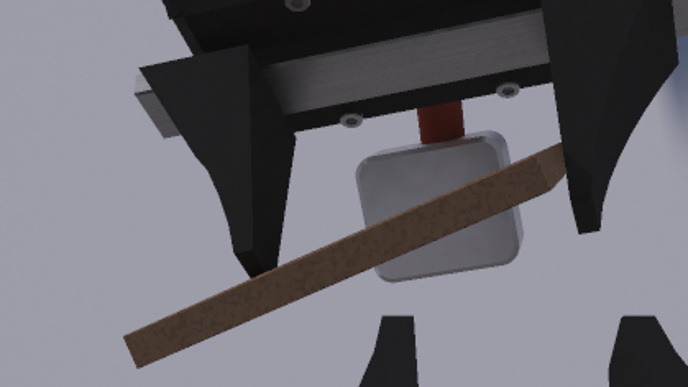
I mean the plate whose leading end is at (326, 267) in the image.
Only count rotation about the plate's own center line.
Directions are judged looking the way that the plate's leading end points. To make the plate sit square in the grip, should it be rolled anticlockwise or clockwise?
Anticlockwise

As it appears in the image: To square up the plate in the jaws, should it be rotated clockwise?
Yes
